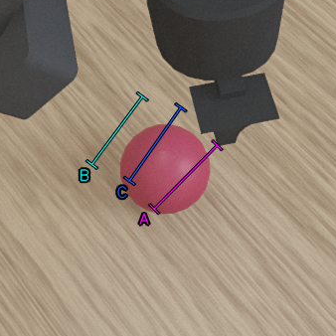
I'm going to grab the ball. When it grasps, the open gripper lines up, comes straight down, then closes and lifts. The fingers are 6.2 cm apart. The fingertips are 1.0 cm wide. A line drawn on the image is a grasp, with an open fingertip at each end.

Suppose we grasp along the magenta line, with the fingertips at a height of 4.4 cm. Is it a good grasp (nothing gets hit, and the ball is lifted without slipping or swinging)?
No
